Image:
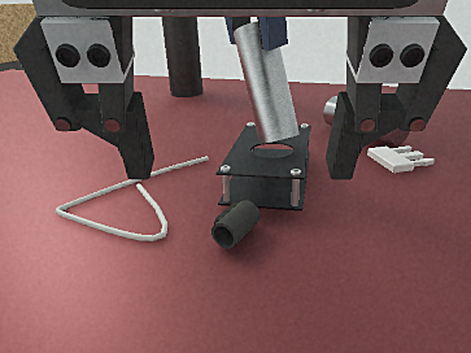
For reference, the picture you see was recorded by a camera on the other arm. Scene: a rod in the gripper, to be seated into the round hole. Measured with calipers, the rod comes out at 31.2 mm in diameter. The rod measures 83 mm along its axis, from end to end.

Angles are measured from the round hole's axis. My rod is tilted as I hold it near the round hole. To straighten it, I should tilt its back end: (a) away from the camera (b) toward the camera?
b

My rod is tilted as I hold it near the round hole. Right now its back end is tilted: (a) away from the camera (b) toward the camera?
a

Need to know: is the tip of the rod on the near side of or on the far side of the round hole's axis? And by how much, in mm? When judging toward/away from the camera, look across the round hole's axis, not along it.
Unclear from this view: somewhere between 5 mm to the near side and 7 mm to the far side. I'd look again from closer, or from another side.

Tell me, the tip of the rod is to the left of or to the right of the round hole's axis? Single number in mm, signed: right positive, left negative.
+5

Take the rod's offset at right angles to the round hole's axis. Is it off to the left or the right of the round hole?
right

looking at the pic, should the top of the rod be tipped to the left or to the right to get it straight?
right

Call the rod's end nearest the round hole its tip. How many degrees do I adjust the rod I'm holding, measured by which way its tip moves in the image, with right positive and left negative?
-13°

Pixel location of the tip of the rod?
[279, 139]

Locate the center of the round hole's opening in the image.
[272, 149]

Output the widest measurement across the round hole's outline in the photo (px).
44 px

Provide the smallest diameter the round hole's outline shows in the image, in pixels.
16 px

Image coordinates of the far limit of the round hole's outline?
[272, 142]

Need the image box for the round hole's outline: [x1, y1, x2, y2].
[250, 142, 294, 158]

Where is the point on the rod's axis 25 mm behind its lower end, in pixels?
[272, 106]

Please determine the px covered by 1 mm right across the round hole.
1.3

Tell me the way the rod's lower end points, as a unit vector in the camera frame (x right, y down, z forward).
[0.24, 0.96, 0.16]

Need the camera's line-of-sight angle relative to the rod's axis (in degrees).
87 degrees

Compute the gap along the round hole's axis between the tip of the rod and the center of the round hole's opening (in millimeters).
7 mm

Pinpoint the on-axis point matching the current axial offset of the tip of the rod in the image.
[272, 141]

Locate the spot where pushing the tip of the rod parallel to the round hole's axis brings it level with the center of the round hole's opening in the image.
[279, 147]

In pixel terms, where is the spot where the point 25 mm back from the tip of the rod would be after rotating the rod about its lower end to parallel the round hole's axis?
[279, 106]

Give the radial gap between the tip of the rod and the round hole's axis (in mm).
7 mm

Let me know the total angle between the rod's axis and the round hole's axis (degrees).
22 degrees
